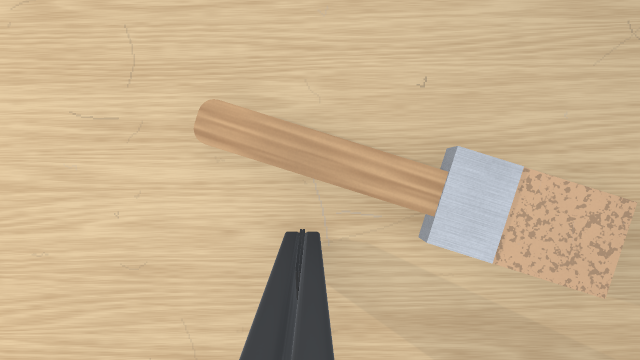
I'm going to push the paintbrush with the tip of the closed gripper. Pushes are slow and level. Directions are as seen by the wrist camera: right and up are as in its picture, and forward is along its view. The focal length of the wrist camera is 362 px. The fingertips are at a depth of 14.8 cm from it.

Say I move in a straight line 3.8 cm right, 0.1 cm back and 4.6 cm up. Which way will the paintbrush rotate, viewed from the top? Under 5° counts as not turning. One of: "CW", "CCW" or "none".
CW

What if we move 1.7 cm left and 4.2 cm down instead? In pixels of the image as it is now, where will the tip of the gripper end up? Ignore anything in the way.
(262, 347)

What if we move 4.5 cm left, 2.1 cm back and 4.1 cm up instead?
(171, 137)

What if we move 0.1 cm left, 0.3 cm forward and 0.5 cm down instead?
(302, 255)
